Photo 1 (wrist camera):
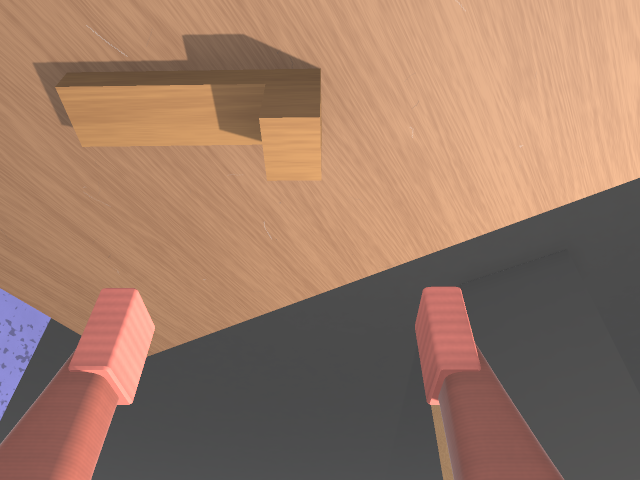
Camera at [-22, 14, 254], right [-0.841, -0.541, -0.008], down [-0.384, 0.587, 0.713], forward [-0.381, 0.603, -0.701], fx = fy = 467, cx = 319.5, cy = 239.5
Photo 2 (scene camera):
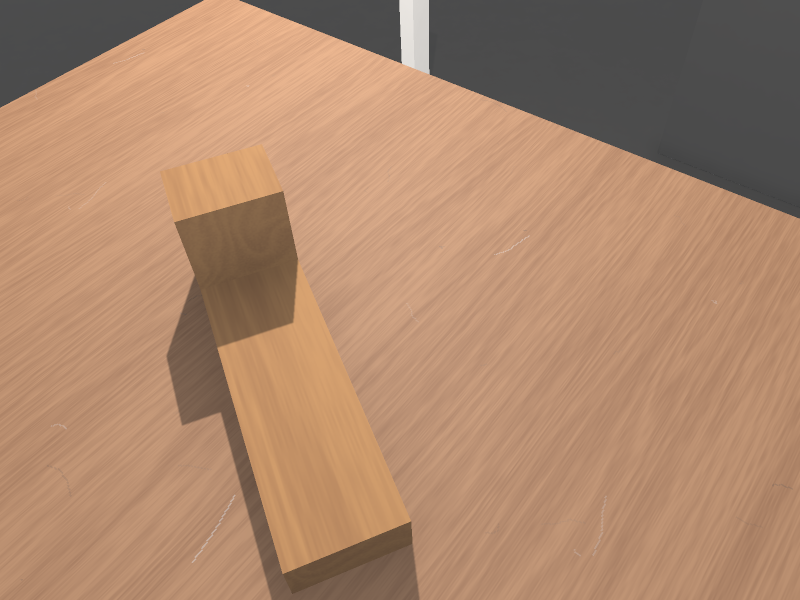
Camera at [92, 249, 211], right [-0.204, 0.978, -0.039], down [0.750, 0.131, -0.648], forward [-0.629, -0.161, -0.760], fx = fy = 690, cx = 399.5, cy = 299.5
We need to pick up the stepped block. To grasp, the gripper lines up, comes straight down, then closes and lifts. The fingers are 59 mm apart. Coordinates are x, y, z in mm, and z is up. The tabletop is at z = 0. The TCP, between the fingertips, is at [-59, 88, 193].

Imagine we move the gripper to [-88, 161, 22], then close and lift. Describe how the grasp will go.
It's held firmly, and lifts cleanly.

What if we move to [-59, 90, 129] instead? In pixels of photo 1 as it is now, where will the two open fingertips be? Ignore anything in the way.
[200, 145] and [387, 143]
